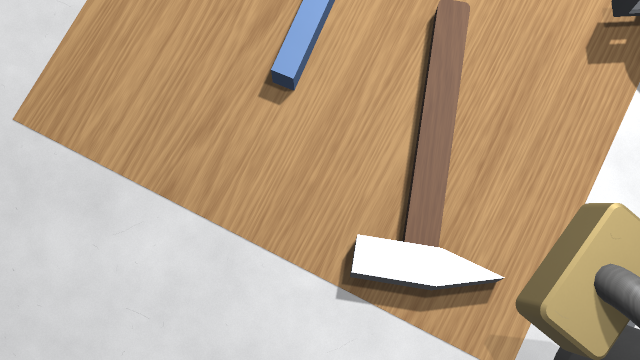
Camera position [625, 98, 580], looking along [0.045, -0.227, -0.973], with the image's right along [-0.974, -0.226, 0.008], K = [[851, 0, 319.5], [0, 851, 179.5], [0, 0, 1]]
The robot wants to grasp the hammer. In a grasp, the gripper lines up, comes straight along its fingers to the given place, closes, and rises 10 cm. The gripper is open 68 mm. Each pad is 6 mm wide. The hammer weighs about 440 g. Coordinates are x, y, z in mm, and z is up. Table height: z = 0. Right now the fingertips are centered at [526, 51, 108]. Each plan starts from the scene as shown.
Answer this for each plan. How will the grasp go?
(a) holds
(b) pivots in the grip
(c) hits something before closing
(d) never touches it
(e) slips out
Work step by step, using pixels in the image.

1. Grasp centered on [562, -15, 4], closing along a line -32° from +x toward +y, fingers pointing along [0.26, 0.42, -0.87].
Open fingertips: [405, 204] and [478, 274]
Their height above the table: 4 mm
Way in: a finger hits the hammer at [414, 182].
Answer: c

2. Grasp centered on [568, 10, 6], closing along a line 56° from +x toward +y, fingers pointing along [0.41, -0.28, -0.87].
Open fingertips: [389, 304] and [461, 237]
Their height above the table: 6 mm
Way in: clear.
The fingers overlap it by 24 mm from their tips.
Width at the pads: 36 mm
Once gripped, the pads press on it about 10° from head-on.
Weight: about 440 g
Center of mass: [415, 249]
The pads can hold that.
Answer: a
